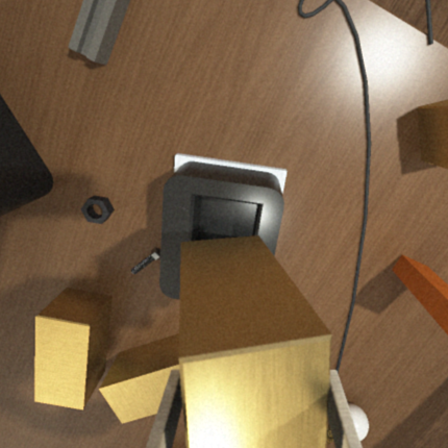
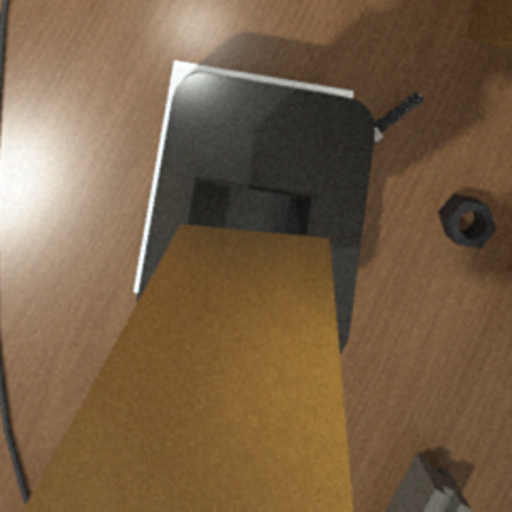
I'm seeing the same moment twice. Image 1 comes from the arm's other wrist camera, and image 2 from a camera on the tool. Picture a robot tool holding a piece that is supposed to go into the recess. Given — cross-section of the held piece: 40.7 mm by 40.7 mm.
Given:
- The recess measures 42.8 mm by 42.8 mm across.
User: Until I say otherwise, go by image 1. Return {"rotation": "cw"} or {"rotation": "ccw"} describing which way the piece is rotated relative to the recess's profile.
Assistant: {"rotation": "ccw"}

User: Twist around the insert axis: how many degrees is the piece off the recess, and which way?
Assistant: 8.5°, counterclockwise

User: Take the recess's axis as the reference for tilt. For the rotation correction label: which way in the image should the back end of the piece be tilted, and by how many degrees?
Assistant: Left, 11.1°

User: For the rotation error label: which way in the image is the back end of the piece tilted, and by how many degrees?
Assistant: Right, 11.1°

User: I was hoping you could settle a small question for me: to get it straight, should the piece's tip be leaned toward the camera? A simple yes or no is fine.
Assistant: Yes

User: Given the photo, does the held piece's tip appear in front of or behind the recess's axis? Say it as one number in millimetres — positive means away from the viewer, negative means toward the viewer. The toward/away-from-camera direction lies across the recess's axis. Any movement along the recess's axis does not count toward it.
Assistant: 2

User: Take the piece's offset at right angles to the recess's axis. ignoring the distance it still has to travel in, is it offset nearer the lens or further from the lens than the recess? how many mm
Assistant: further from the lens, 2 mm

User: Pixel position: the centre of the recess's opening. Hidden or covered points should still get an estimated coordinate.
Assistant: [223, 231]

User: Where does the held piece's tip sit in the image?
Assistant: [222, 273]

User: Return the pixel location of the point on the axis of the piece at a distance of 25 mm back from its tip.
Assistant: [228, 297]

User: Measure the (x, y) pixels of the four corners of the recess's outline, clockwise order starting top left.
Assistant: [194, 196], [259, 206], [250, 262], [189, 254]

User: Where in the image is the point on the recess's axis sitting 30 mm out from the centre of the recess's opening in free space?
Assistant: [218, 253]

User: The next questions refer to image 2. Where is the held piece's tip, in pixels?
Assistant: [252, 302]

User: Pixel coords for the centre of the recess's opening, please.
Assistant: [247, 251]

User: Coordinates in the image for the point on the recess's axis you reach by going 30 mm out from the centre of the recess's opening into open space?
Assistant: [258, 287]

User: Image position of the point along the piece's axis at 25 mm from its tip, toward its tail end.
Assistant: [240, 368]

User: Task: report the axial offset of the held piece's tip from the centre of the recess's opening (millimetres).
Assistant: 46

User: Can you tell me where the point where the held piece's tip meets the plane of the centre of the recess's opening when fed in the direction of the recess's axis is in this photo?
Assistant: [236, 242]

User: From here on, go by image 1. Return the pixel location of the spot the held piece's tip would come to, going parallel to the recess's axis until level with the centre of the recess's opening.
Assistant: [229, 235]

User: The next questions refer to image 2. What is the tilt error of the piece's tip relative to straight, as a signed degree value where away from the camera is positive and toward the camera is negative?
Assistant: -3.8°

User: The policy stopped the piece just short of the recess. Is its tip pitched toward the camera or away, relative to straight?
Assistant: Its tip is pitched toward the camera.
